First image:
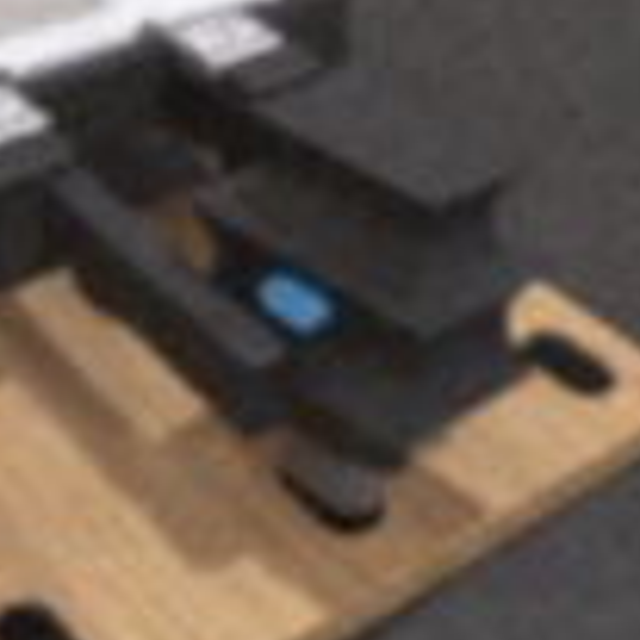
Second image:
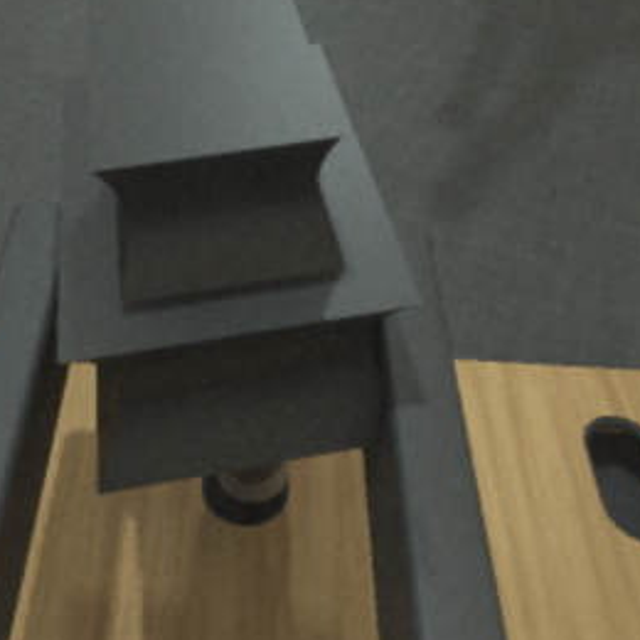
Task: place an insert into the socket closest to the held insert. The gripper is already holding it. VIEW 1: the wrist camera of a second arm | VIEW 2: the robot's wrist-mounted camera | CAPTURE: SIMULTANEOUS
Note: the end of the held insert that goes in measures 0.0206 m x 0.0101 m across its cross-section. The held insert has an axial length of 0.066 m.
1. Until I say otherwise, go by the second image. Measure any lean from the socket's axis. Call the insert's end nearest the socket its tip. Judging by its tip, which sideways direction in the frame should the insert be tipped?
Left

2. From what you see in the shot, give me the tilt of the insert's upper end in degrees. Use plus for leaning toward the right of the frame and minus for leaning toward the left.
-9°

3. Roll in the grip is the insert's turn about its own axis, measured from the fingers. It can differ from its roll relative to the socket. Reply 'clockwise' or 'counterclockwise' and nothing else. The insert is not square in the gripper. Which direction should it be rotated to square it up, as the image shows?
clockwise

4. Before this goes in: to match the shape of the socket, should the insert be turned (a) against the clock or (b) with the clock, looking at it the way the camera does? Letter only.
b
